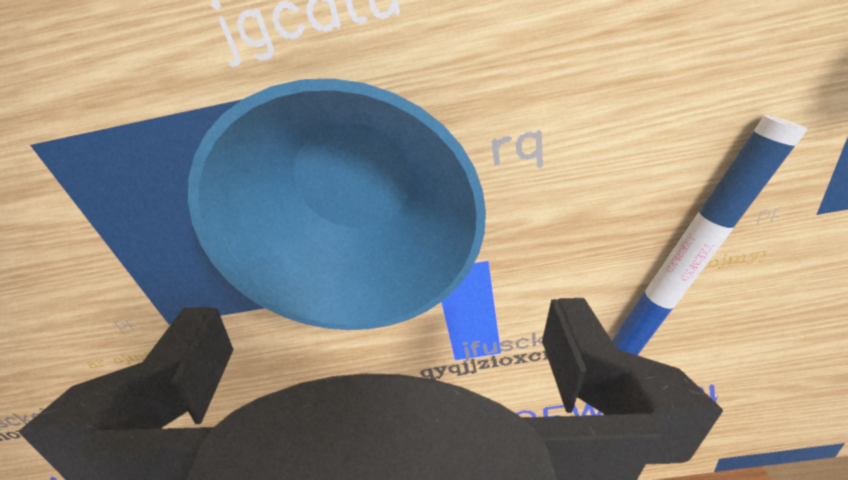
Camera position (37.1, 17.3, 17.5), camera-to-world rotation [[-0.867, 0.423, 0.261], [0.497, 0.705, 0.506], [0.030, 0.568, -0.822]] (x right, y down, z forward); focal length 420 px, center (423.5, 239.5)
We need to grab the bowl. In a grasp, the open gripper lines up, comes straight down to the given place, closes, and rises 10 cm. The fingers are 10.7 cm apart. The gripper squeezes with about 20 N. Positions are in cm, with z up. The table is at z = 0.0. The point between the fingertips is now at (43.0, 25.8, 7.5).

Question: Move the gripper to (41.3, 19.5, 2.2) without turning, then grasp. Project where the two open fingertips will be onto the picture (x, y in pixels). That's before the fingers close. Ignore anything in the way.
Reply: (183, 90) and (488, 86)

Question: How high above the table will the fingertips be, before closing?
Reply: 2.2 cm

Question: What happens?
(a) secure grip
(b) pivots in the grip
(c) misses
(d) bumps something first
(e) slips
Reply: e

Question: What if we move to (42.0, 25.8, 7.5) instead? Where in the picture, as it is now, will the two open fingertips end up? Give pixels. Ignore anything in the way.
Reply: (250, 316) and (576, 308)

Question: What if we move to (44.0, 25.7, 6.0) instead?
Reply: (219, 306) and (510, 298)
